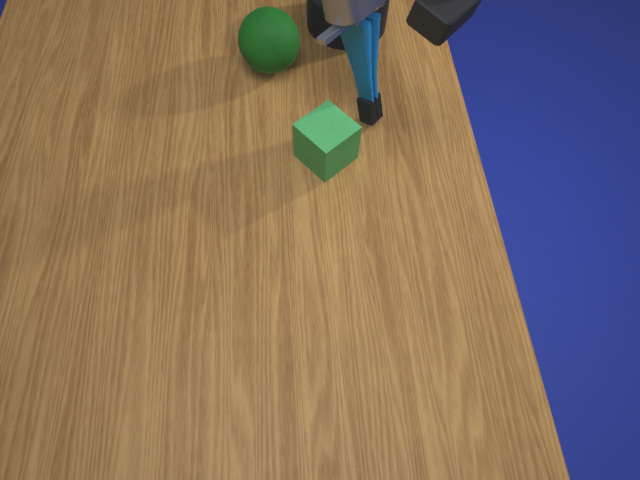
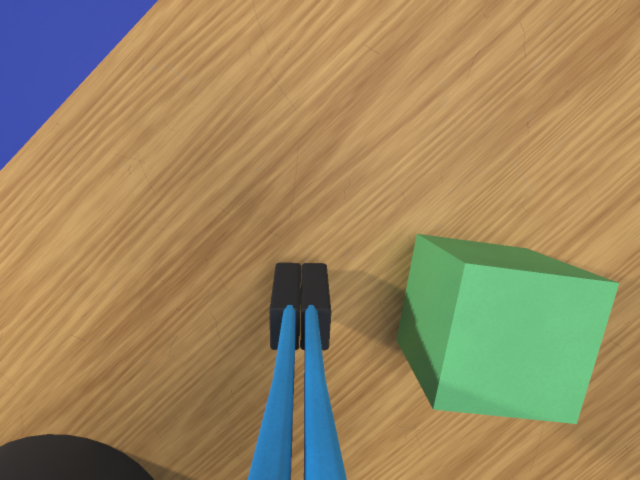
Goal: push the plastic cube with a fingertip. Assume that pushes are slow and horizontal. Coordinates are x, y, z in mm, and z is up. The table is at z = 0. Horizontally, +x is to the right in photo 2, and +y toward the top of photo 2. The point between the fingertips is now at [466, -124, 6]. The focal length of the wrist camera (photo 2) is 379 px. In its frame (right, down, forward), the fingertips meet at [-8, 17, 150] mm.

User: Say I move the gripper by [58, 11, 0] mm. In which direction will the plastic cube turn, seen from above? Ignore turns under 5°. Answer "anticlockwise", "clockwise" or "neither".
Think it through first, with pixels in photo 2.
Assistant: The push goes from [301, 281] to [447, 254].
In photo 2, it goes mostly right.
The center of mass is at [486, 317]. Projected to the push's height, it's at [466, 299].
The push's line passes above the center of mass.
Pushing right, above the center of mass, turns it clockwise.
Answer: clockwise

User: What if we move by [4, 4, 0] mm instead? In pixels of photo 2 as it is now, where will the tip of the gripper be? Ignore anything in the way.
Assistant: [311, 270]

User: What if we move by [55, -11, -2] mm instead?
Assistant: [434, 304]

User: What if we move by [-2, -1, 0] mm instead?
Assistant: [295, 282]
